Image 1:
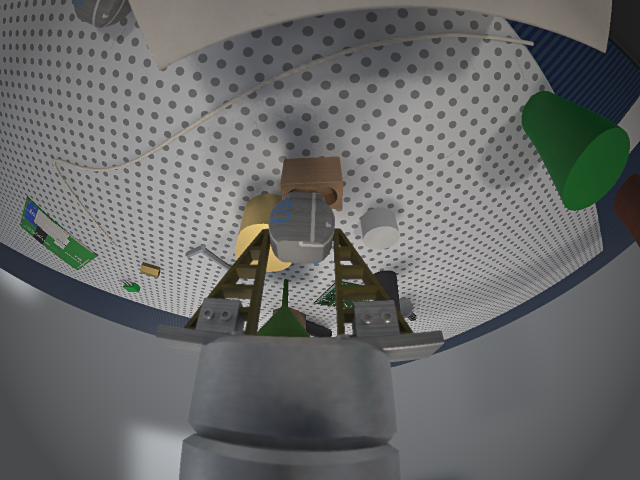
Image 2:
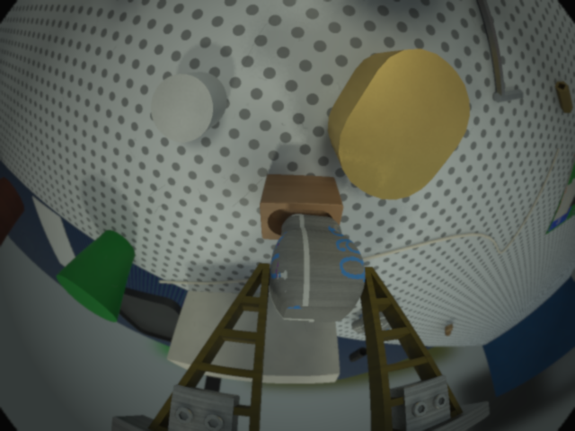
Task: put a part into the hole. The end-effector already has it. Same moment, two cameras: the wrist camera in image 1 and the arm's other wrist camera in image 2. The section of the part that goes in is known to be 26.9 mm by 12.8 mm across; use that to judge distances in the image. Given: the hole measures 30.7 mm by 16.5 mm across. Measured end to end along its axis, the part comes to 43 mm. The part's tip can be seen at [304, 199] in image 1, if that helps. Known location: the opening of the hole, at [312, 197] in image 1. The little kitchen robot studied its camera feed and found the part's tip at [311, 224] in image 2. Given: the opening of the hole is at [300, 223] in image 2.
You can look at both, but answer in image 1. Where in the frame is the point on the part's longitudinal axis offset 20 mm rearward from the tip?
[302, 221]
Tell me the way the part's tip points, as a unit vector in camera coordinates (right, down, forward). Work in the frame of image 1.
[0.00, -0.72, 0.69]
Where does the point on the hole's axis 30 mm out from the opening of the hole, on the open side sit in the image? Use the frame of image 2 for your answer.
[301, 277]
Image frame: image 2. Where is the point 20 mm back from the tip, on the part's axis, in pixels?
[314, 260]
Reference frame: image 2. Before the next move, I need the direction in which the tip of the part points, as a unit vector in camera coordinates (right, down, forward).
[0.02, -0.70, 0.71]
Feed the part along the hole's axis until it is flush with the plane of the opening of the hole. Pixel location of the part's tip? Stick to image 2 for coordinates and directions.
[311, 223]
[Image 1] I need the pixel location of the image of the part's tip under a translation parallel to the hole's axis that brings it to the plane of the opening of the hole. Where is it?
[304, 198]
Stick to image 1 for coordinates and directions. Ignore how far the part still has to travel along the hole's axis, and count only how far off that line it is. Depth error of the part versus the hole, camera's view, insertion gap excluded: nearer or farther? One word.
farther
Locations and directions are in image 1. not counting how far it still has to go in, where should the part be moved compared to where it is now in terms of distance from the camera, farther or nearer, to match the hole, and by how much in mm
nearer, 1.1 mm
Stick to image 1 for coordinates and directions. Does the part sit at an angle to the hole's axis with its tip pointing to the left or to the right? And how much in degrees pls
1 deg right
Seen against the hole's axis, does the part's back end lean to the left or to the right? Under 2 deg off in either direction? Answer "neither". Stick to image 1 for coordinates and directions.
neither
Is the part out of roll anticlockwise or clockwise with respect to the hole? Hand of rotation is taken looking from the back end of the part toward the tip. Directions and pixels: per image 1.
Clockwise
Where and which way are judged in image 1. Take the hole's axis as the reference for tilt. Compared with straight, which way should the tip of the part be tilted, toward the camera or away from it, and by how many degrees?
Toward the camera, 6°
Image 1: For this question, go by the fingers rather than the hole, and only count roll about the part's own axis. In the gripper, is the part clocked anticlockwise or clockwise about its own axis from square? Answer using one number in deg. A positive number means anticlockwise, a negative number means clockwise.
-3
